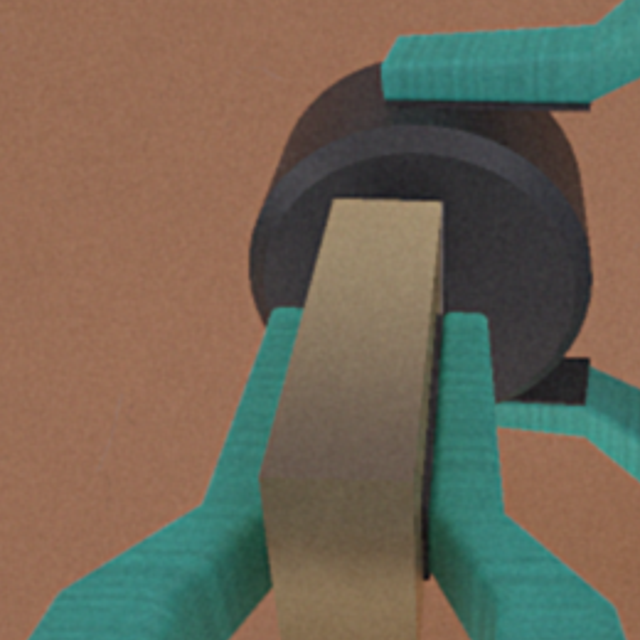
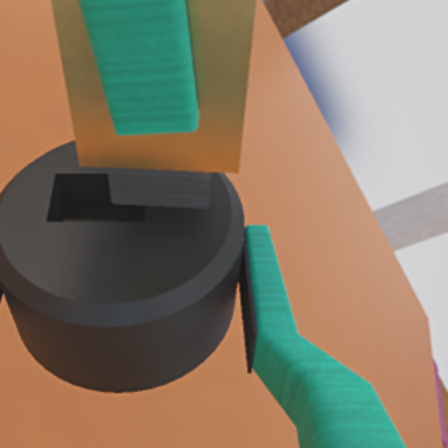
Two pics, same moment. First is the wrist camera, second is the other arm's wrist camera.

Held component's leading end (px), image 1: (397, 255)
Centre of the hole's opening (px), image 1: (402, 316)
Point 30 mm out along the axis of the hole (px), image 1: (380, 474)
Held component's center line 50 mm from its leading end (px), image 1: (347, 571)
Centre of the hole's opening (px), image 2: (98, 196)
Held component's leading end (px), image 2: (163, 183)
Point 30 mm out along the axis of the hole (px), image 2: (75, 40)
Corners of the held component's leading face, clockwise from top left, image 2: (122, 160), (208, 164), (206, 208), (114, 204)
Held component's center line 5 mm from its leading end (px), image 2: (162, 161)
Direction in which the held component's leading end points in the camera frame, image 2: [0.00, 0.64, 0.77]
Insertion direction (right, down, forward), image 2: [0.00, 0.64, 0.76]
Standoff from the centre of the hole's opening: 0.4 cm
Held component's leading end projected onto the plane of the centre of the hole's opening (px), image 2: (163, 199)
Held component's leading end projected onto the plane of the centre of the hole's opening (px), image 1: (399, 239)
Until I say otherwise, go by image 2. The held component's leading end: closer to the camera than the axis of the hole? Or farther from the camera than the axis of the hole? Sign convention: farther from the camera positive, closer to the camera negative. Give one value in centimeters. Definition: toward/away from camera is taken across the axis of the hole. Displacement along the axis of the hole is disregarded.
-0.2
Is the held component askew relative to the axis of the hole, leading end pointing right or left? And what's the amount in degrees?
0°
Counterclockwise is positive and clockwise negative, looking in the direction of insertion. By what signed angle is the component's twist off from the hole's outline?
-4°
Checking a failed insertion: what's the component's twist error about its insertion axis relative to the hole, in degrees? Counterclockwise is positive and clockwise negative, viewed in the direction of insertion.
-4°
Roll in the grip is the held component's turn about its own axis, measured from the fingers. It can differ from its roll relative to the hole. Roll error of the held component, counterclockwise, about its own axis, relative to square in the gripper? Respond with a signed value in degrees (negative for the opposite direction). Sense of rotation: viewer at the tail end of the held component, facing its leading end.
0
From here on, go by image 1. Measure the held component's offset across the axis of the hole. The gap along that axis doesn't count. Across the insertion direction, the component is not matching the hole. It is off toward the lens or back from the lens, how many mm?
Toward the lens, 11 mm.
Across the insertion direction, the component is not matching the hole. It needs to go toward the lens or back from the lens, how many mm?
Back from the lens, 11 mm.
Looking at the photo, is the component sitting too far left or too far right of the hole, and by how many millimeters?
Too far left, 2 mm
